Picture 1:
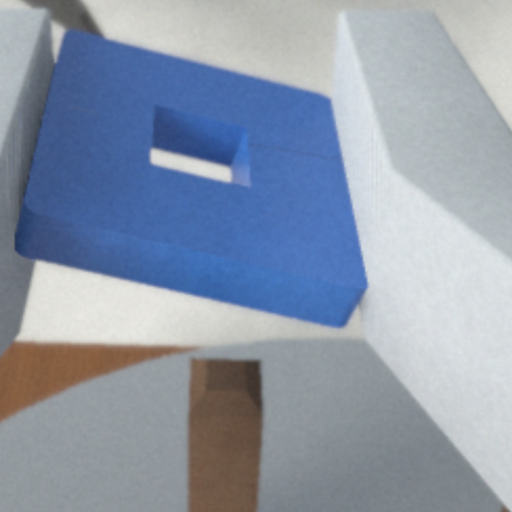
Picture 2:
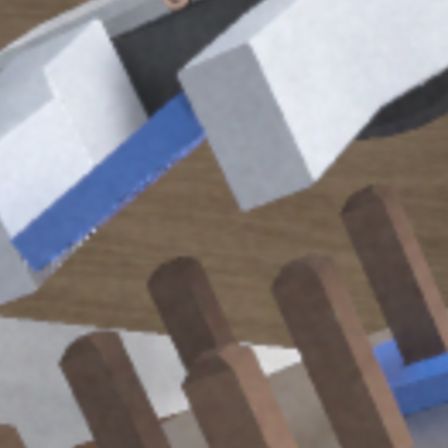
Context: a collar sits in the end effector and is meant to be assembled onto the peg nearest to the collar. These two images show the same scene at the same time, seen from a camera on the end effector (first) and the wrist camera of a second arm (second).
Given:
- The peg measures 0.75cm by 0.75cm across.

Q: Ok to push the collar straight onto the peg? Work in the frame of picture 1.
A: Not yet. Tilt the collar's tail end 16 deg to the left, pivoting on its leading end. Move the collar 4 mm to the right and 2 mm nearer to the camera. Then guide it straight on.

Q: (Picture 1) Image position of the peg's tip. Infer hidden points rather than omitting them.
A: (226, 375)

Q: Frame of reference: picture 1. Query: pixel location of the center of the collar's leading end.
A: (185, 186)

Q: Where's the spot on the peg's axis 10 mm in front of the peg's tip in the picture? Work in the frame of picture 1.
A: (228, 304)

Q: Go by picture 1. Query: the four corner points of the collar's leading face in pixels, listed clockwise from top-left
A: (53, 67), (315, 133), (349, 334), (9, 257)

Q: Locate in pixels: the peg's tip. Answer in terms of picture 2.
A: (210, 353)

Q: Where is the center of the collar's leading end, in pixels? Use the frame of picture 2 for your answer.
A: (157, 175)

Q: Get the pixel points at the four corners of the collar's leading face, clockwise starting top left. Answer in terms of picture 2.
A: (32, 276), (203, 132), (276, 78), (119, 210)

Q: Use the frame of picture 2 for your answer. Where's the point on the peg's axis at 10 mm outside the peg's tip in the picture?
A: (177, 280)

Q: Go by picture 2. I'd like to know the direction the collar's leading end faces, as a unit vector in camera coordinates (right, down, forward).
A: [0.63, 0.77, 0.03]

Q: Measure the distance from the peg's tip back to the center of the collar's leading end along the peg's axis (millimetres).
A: 23

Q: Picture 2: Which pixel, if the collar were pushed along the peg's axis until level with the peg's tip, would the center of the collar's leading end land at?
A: (236, 348)

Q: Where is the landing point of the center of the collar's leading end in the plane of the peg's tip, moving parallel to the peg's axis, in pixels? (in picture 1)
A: (184, 361)
